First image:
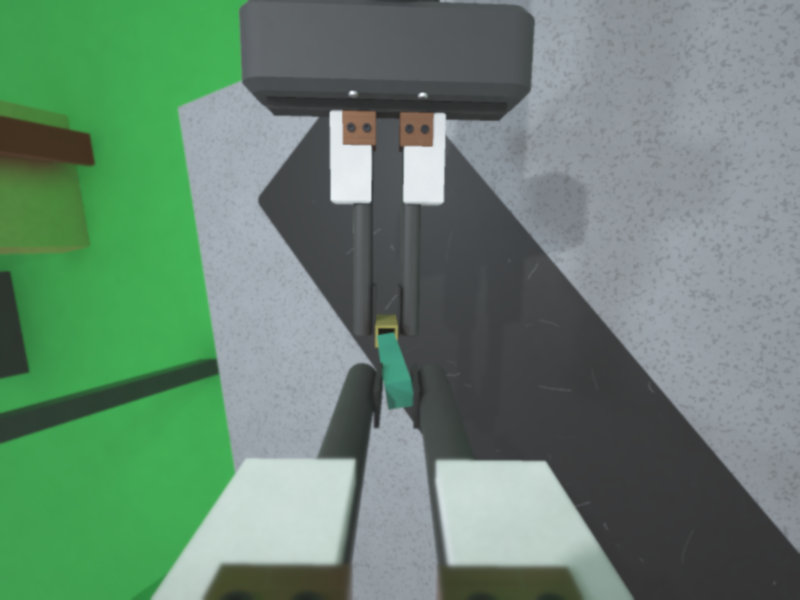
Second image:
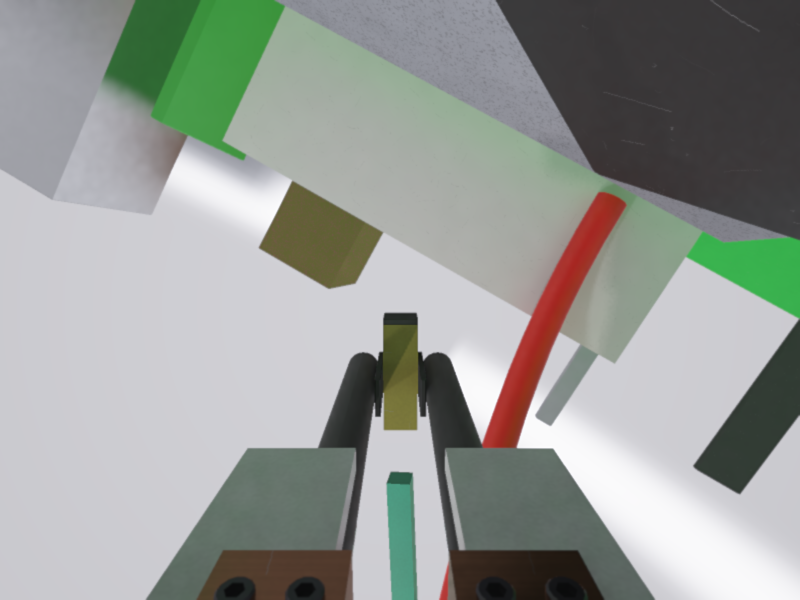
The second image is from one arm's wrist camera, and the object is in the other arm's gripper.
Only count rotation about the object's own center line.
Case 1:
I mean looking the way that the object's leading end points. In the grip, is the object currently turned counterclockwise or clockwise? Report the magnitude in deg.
counterclockwise, 9°
